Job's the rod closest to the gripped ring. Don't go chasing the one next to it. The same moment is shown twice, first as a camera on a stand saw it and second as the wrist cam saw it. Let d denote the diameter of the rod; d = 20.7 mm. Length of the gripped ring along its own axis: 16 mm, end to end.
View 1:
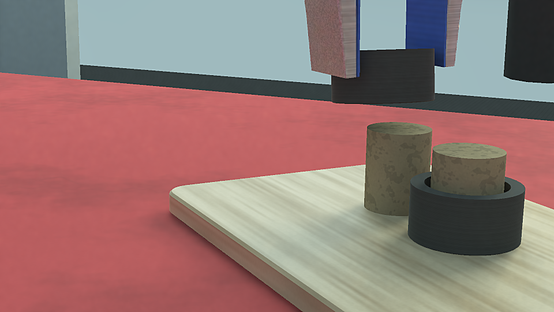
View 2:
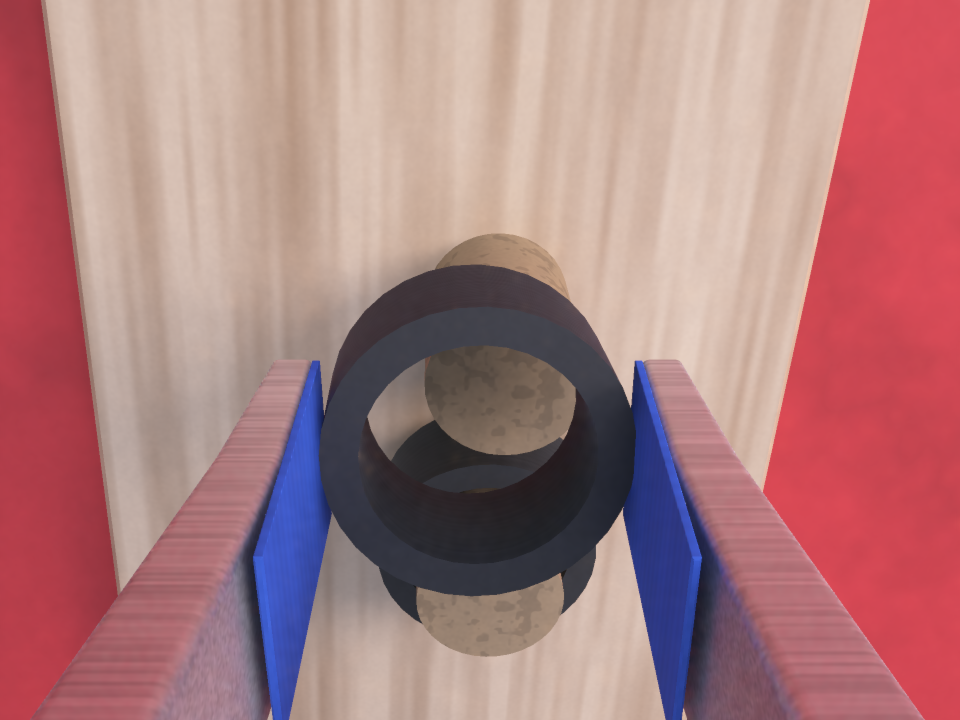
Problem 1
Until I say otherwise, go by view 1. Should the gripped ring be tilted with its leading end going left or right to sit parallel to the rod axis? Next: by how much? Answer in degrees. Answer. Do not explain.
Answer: left, 3.4°
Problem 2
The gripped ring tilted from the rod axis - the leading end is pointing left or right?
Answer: right
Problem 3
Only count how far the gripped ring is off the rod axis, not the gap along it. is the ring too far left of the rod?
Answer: yes
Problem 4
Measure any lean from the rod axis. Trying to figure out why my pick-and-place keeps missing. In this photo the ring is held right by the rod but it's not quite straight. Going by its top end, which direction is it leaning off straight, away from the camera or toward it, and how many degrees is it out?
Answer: Away from the camera, 6.6°
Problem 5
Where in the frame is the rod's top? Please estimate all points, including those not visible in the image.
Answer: [399, 128]
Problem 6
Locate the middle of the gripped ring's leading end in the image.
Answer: [383, 101]
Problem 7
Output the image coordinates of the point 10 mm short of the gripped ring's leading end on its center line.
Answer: [382, 69]
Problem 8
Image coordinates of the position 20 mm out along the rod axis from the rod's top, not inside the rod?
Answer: [402, 65]
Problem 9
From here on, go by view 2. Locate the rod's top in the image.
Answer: [507, 385]
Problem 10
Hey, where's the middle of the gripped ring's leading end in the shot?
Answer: [471, 399]
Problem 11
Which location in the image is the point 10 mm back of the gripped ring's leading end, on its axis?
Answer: [476, 434]
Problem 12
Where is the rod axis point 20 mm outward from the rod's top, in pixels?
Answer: [518, 474]
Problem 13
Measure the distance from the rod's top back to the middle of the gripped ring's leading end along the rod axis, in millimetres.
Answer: 9 mm
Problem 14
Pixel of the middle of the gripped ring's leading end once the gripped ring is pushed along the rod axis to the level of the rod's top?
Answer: [469, 364]
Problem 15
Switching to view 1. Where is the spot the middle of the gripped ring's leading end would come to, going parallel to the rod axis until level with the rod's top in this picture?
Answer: [381, 127]
